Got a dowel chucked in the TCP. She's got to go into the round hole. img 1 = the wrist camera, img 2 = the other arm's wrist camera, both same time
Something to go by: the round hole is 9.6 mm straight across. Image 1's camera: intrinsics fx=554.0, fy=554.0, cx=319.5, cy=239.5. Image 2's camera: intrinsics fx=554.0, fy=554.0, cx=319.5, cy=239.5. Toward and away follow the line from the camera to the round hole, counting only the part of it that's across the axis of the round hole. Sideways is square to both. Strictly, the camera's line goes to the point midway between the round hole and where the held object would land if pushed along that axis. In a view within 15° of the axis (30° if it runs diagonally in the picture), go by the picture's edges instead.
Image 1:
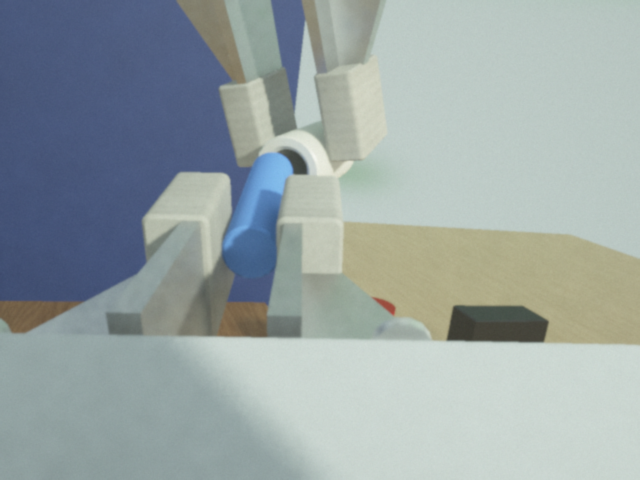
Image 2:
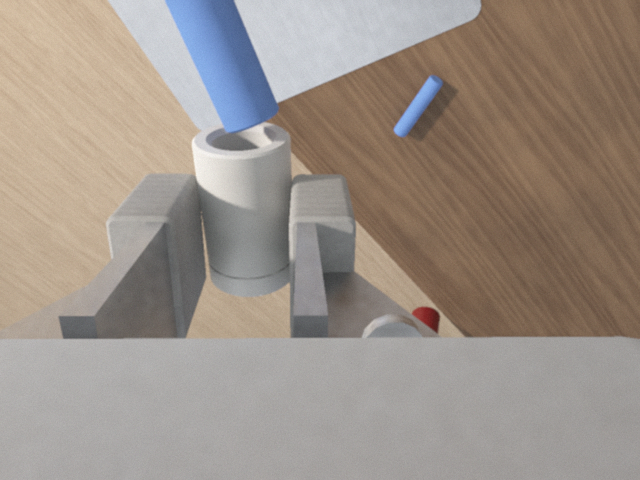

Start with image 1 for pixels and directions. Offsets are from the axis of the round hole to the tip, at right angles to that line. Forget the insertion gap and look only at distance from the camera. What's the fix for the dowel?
Move it toward the camera.

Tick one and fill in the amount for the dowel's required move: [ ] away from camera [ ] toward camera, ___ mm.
Toward camera, 1.9 mm

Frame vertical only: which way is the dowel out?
Toward the top

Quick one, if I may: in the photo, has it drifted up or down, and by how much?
Up, 1.3 mm

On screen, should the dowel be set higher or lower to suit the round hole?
lower

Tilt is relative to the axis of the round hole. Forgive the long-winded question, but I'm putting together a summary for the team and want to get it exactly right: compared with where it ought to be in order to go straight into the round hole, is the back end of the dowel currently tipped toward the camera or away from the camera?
Toward

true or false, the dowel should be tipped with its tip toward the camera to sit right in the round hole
true

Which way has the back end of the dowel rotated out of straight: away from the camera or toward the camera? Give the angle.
Toward the camera, 17°

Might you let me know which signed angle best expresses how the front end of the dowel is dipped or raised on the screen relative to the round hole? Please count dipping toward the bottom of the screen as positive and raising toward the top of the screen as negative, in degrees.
-13°

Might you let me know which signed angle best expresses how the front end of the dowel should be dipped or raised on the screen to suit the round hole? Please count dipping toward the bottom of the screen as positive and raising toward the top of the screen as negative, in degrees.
+13°

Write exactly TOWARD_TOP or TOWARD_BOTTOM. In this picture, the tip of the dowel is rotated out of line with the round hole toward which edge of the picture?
TOWARD_TOP
